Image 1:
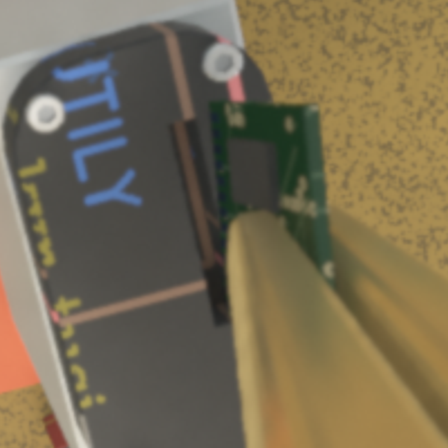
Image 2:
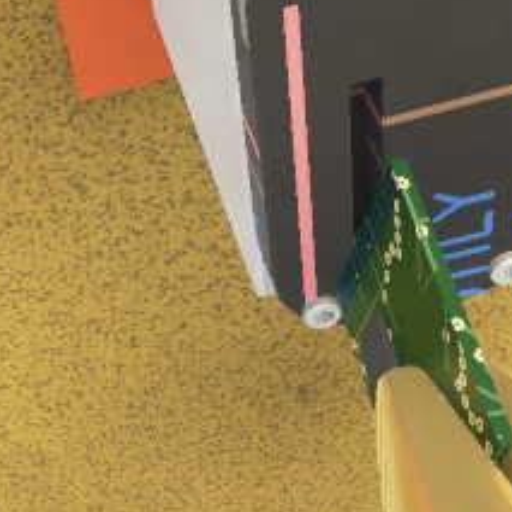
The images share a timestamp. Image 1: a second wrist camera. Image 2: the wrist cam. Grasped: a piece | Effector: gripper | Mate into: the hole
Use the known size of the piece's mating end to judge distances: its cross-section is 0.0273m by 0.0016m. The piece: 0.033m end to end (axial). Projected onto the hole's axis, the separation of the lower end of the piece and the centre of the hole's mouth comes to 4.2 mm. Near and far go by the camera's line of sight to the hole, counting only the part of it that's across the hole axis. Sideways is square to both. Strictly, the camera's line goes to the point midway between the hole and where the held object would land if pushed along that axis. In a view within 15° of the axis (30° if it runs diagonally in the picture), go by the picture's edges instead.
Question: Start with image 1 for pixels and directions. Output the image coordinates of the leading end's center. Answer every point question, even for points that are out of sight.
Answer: (224,207)
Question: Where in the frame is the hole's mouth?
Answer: (206,224)
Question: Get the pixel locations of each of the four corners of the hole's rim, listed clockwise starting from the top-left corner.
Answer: (169,124), (195,117), (241,319), (215,326)
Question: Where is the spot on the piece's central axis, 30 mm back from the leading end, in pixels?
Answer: (312,235)
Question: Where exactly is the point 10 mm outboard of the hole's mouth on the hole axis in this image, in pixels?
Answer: (232,250)
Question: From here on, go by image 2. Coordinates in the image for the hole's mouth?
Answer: (368,179)
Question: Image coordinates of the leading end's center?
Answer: (366,229)
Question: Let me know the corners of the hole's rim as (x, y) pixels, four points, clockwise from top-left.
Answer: (350,87), (383,78), (384,260), (355,267)
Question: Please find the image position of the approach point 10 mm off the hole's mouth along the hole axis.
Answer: (398,241)
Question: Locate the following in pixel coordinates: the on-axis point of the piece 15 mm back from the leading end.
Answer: (407,344)
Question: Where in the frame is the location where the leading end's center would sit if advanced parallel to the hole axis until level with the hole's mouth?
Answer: (354,203)
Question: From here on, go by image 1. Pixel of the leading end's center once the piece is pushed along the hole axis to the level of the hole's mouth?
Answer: (213,197)
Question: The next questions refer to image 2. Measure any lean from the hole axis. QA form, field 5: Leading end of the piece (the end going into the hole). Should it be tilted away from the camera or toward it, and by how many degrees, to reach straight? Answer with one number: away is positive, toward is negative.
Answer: 11.9°
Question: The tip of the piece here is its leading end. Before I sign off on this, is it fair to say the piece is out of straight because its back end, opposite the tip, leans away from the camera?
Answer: Yes
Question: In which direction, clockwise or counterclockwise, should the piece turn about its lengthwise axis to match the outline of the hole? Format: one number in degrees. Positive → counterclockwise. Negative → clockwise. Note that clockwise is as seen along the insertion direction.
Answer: 10.3
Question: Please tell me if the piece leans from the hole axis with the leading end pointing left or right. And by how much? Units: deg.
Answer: Right, 4.2°
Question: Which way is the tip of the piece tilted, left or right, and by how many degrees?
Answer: Right, 4.2 degrees
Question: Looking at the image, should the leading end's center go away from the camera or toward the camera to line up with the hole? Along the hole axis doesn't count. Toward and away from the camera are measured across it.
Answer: Toward
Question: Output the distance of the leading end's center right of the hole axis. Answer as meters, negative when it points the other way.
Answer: -0.0025
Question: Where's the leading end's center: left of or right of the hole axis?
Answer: Left
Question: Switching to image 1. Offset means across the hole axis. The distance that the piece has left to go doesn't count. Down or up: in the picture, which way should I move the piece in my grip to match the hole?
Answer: down
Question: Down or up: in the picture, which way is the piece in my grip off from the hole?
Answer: up
